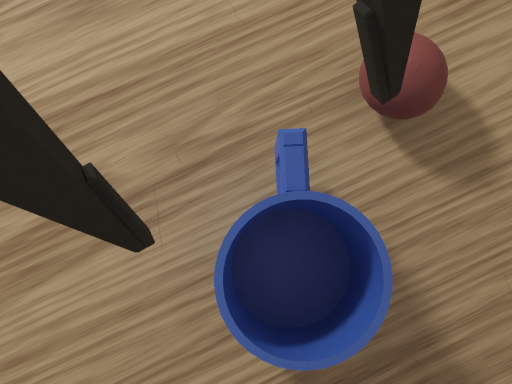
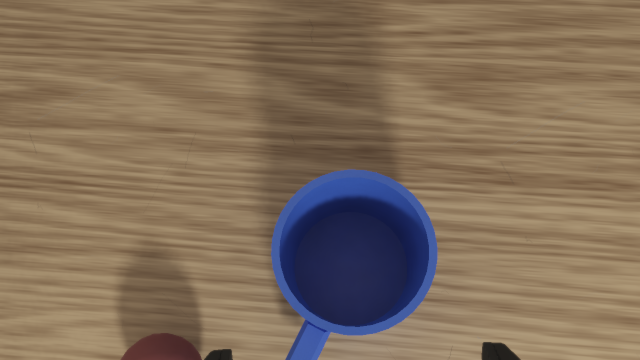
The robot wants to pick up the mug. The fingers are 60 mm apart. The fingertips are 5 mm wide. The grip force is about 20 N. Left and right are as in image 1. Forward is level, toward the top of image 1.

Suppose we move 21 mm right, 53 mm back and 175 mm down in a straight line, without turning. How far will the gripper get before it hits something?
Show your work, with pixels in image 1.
Path of the gripper's tip: [265, 167] to [300, 306]
Height above the table: 185 mm to 9 mm
After 103 mm, a finger hits the mug at [222, 307].
Answer: About 103 mm
